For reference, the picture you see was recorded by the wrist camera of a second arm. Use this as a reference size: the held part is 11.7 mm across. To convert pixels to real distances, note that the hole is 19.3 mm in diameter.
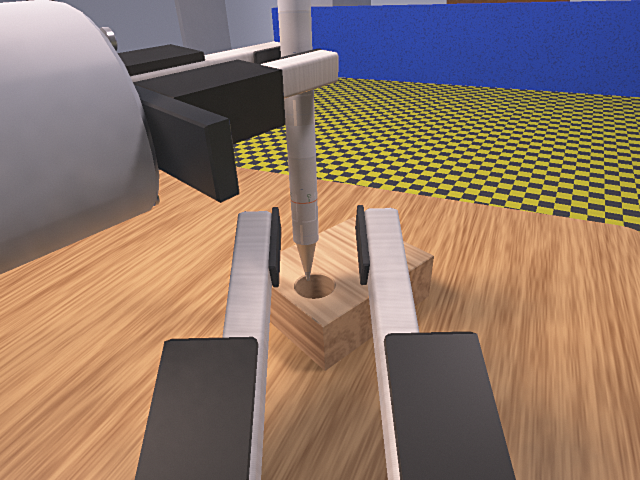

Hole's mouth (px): (314, 285)
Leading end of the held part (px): (308, 280)
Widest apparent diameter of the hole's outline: 39 px
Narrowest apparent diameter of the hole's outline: 24 px
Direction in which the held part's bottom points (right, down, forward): [0.03, 0.89, 0.45]
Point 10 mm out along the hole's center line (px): (313, 268)
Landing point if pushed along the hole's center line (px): (308, 288)
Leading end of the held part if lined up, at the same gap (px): (314, 276)
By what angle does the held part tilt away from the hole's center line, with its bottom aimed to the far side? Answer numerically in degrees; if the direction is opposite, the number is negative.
-5
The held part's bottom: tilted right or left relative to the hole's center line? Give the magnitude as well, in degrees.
1° left
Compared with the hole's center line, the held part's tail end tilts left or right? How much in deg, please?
1° right
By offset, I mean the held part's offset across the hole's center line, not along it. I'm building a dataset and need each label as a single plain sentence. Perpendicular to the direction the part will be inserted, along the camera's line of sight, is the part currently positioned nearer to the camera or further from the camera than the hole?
It is positioned nearer to the camera.
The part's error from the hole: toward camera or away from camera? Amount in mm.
Toward camera, 2.2 mm.
